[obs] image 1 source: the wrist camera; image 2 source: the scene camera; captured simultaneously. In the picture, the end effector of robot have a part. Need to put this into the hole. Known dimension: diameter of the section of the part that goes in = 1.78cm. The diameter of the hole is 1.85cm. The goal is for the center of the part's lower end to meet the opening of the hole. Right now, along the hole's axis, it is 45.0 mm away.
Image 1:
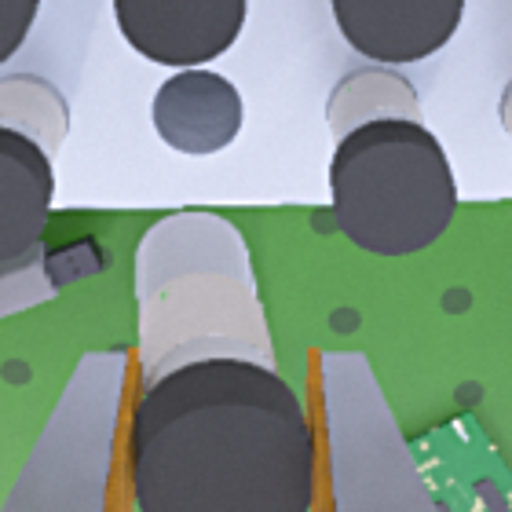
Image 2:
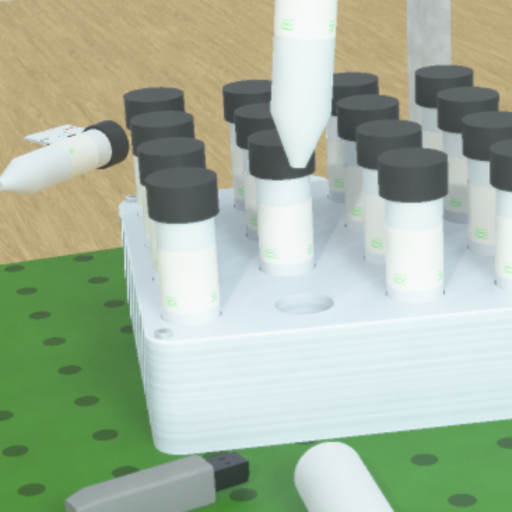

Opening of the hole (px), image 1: x=197, y=112
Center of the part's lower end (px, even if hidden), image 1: x=186, y=224
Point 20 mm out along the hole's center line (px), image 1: x=193, y=150
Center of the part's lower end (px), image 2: x=298, y=166
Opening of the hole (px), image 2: x=304, y=303
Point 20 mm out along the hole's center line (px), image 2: x=301, y=242
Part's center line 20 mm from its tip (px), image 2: x=301, y=99
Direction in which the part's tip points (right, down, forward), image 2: [-0.06, 0.94, 0.33]
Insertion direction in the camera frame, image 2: [0.04, 0.92, 0.39]
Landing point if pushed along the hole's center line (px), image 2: x=304, y=307
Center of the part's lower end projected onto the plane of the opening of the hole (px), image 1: x=196, y=127

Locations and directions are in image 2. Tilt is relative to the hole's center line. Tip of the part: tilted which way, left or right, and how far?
5.4° to the left

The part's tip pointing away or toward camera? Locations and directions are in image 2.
toward

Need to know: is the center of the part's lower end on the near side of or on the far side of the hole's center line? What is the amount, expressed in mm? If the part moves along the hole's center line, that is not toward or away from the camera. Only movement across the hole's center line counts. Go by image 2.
3.3 mm to the near side

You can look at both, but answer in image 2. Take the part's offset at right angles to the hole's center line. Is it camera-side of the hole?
Yes.

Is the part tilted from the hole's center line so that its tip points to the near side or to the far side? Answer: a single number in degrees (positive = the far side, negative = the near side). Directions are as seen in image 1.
3.7

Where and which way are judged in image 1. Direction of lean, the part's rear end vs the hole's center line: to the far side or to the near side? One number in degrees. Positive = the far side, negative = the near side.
-3.7
